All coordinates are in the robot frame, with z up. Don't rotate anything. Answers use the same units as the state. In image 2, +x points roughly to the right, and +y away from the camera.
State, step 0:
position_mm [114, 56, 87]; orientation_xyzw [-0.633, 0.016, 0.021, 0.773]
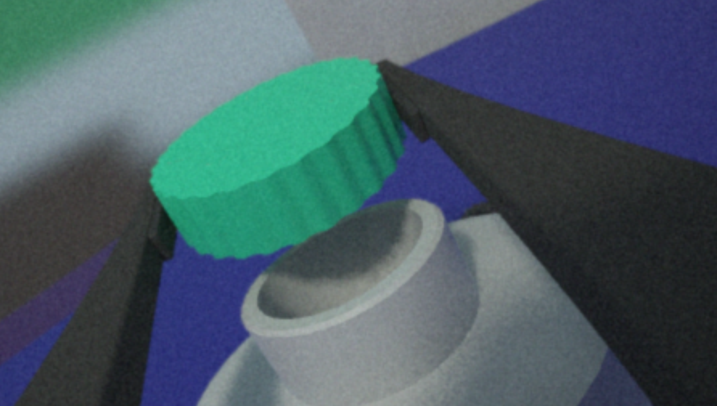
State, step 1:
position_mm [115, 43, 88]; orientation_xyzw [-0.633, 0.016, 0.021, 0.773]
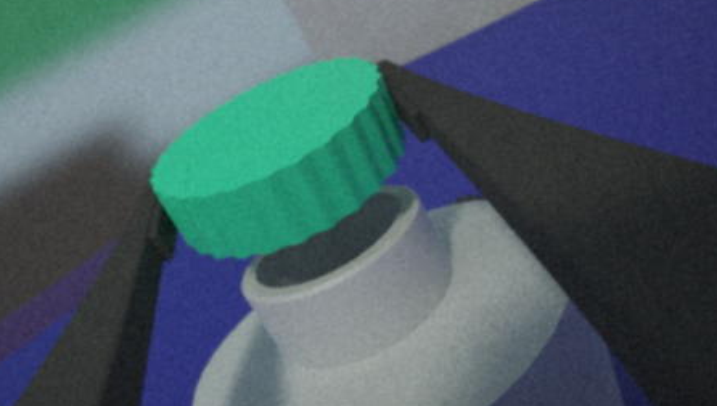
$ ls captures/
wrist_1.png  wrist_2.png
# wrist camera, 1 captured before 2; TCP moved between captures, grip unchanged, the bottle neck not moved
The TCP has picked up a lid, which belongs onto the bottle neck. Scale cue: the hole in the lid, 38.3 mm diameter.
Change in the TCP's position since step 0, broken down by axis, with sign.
[1, -13, 1]

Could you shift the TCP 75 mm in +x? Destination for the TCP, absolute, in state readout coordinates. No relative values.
[190, 43, 88]
